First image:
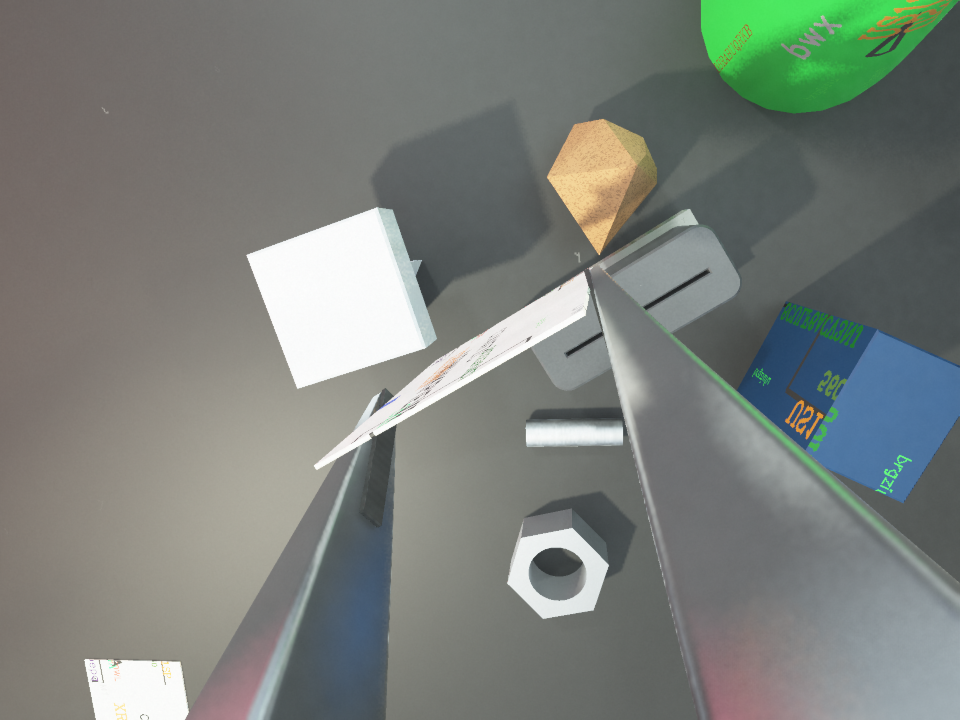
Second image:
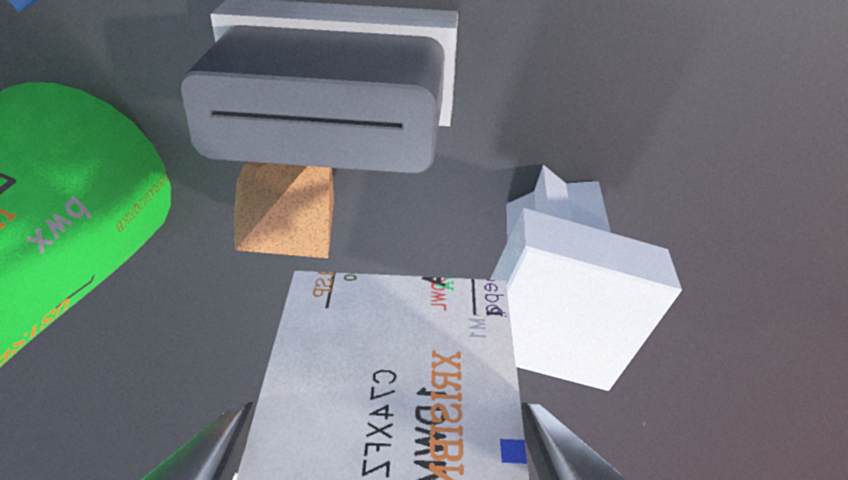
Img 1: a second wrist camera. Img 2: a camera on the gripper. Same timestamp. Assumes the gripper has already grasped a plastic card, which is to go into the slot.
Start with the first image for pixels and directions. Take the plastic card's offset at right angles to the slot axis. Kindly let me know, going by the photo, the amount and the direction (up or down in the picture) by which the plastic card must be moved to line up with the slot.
Down, 3.0 mm

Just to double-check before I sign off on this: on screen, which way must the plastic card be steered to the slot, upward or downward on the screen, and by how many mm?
Downward, 3.0 mm

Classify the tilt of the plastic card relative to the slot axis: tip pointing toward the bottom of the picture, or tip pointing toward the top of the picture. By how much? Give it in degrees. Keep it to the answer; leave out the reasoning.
Up, 2°

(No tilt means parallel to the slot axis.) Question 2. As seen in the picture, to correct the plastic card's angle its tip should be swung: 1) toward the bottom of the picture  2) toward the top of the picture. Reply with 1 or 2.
1

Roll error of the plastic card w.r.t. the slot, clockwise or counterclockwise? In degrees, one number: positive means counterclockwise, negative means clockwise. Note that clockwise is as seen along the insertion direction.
-1

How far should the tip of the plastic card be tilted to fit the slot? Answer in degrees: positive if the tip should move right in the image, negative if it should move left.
-3°

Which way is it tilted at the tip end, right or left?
right
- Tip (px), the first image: [512, 316]
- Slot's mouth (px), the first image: [636, 313]
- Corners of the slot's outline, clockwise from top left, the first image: [568, 351], [705, 270], [708, 274], [570, 355]
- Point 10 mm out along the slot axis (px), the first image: [639, 317]
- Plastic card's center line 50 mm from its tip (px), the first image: [480, 351]
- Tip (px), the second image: [400, 276]
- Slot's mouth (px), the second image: [305, 119]
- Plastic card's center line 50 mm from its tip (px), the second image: [386, 446]
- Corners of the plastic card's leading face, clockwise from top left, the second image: [300, 270], [500, 279], [500, 282], [300, 273]
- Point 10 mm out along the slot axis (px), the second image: [296, 137]
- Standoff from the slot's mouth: 36.2 mm
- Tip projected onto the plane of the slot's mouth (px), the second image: [414, 198]
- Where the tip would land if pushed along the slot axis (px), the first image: [520, 303]
